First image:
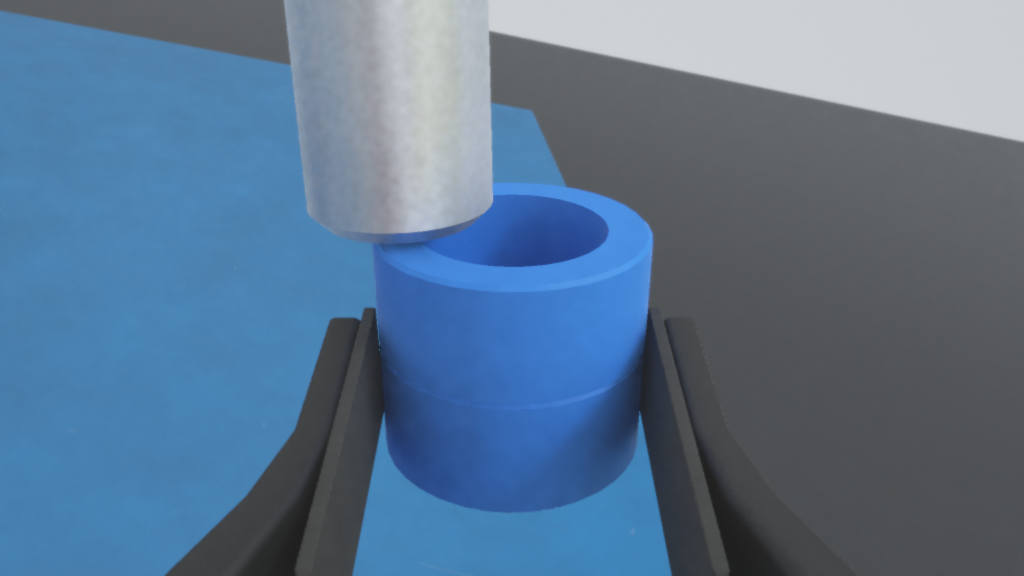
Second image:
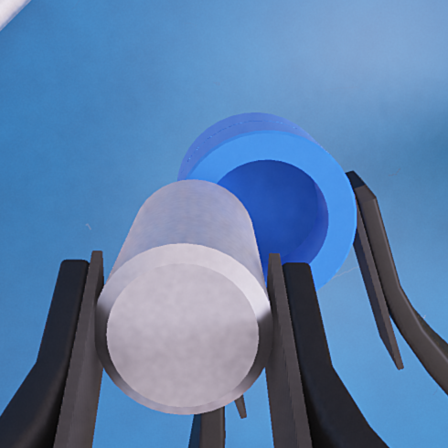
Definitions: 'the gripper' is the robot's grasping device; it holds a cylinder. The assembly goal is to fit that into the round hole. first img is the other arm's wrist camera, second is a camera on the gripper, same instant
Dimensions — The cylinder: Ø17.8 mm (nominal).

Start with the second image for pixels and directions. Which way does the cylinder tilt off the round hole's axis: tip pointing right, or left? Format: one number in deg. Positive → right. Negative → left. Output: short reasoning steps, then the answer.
Tip at (193,237)
30 mm back along its center line: (186,299)
If it were straight, that would be at (194,307)
The difference has a component of 7.9 px left
At about 9.0 px/mm, that's 7.9 / 9.0 = 0.9 mm
Its tail end leans asin(0.9 / 30) = 2° that way, so its tip points right
Final answer: 2
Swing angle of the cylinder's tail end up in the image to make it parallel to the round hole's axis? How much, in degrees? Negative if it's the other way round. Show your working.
Tip at (193,237)
30 mm back along its center line: (186,299)
If it were straight, that would be at (194,307)
The difference has a component of 8.2 px up in the image
At about 8.5 px/mm, that's 8.2 / 8.5 = 1.0 mm
Its tail end leans asin(1.0 / 30) = 2° that way, so its tip points down in the image
Final answer: -2
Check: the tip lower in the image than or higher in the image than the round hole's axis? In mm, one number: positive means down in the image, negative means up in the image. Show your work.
Tip at (193,237), round hole at (265,222)
Gap along the axis ≈ 0.5 mm
Pushed straight in, it lands at (193,237)
Its miss has a component of 14.9 px down in the image
Scale that way ≈ 6.59 px/mm
Offset = 14.9 / 6.59 = 2.3 mm
Final answer: 2.3
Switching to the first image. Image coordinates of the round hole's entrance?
(512,227)
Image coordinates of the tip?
(401,217)
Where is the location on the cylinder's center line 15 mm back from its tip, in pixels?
(391,60)
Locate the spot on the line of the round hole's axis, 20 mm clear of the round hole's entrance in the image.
(513,12)
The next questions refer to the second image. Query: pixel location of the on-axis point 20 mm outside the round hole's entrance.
(280,261)
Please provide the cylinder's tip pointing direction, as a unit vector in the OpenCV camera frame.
[0.03, -0.24, 0.97]
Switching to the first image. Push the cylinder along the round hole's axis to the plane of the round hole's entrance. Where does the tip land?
(402,221)
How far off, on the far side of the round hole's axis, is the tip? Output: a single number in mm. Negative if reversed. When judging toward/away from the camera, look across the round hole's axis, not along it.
2.1
